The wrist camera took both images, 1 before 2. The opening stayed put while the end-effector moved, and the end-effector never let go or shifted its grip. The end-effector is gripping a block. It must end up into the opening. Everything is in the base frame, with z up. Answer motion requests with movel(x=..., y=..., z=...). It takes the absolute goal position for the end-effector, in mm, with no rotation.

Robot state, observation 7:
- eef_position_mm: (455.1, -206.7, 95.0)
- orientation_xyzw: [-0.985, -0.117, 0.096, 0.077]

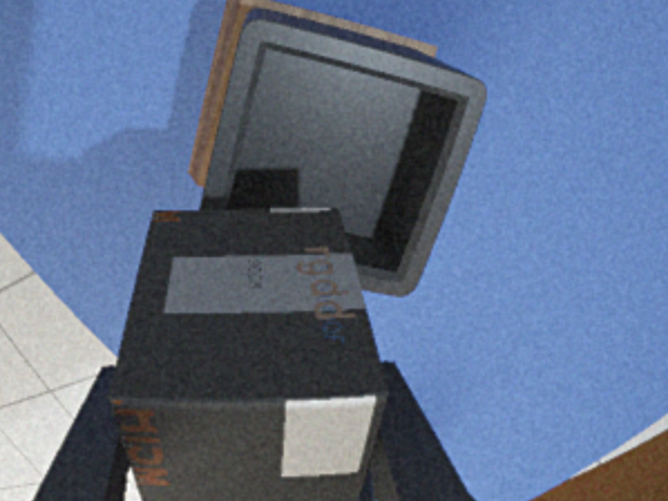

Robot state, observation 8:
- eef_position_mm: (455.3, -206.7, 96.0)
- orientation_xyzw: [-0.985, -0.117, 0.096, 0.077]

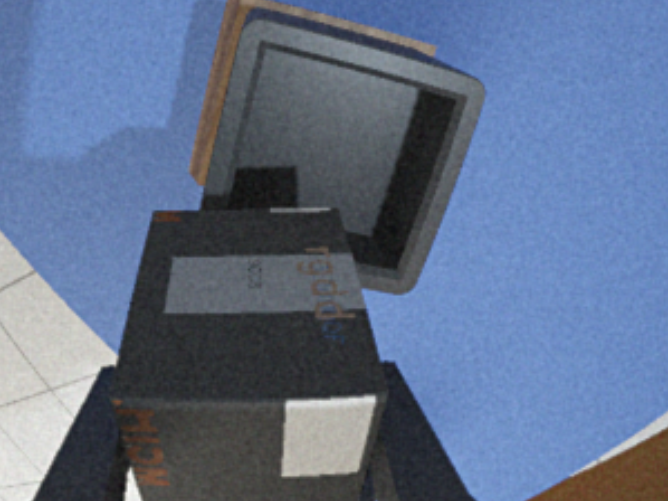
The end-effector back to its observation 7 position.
movel(x=455.1, y=-206.7, z=95.0)
